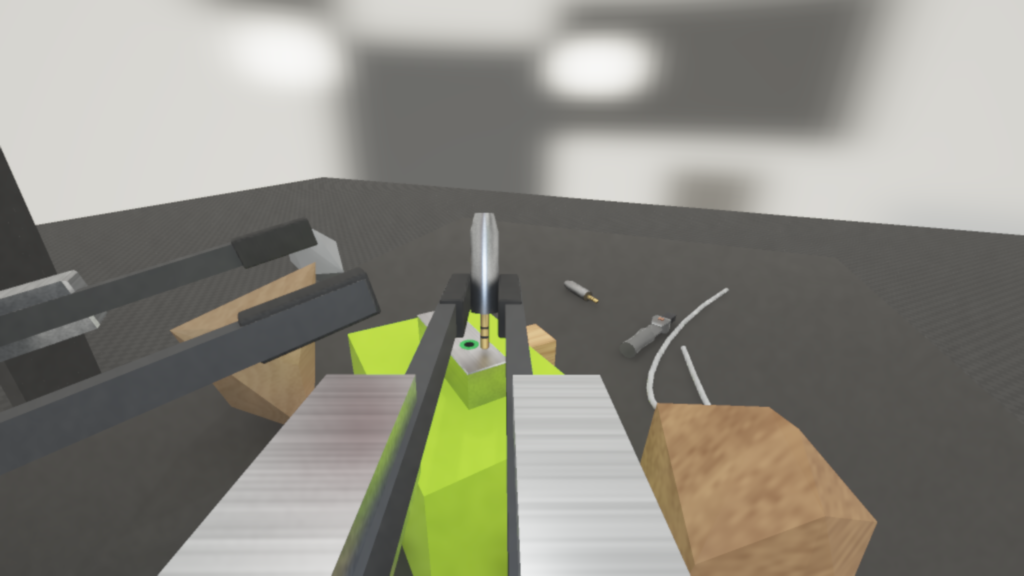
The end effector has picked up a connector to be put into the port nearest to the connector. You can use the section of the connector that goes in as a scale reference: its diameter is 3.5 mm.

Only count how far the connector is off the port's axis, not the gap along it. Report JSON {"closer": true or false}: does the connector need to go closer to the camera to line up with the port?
{"closer": false}
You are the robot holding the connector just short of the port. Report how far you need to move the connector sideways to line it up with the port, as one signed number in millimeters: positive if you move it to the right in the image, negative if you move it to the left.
-6 mm
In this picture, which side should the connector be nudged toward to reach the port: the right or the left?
It should be nudged toward the left.
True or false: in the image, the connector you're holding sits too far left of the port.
False
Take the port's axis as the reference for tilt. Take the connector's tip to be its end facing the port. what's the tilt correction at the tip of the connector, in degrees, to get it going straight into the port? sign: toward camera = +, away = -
-16°
